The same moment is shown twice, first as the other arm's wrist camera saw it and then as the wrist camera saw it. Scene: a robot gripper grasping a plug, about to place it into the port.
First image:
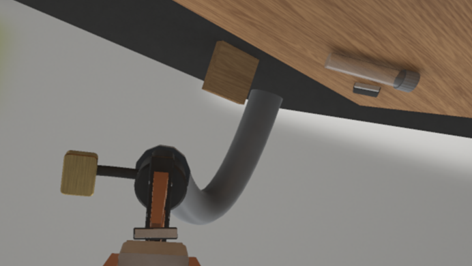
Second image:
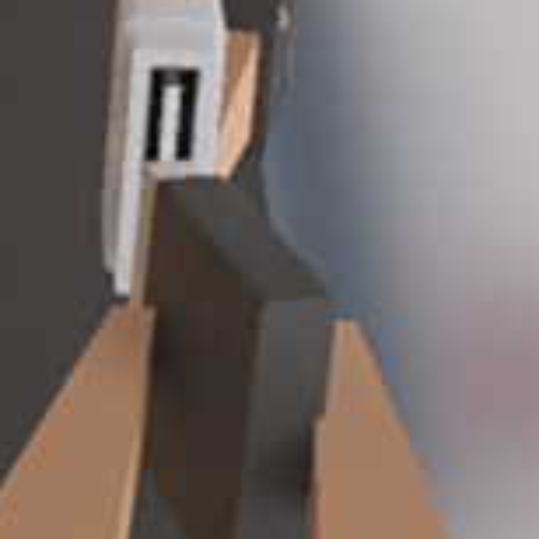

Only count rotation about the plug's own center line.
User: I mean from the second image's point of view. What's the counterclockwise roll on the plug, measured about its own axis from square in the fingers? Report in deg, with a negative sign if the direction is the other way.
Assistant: -3
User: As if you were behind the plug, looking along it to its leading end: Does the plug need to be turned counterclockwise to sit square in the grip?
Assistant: yes
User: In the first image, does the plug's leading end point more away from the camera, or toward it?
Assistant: toward
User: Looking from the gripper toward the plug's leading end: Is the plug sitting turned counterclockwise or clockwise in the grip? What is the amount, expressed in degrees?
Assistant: clockwise, 3 degrees
